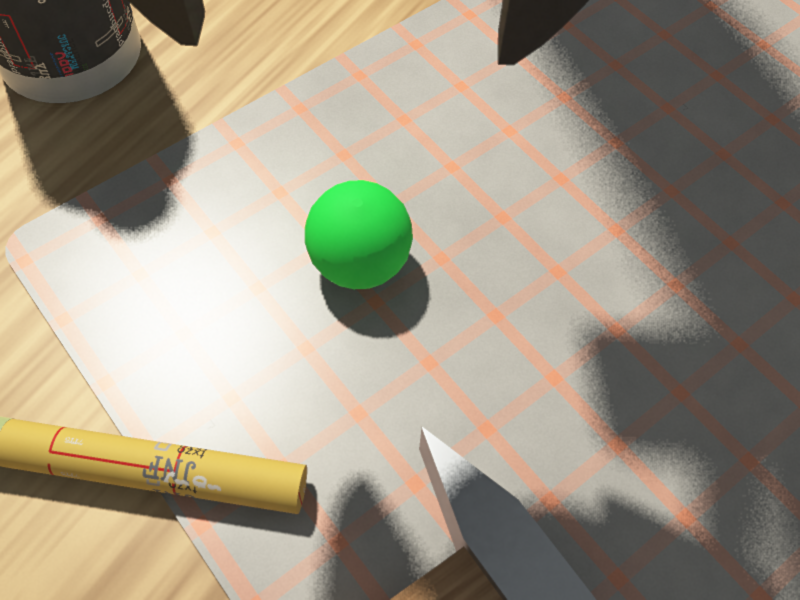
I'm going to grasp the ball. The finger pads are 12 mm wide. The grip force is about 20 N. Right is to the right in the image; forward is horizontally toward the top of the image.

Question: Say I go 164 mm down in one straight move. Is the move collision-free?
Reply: No
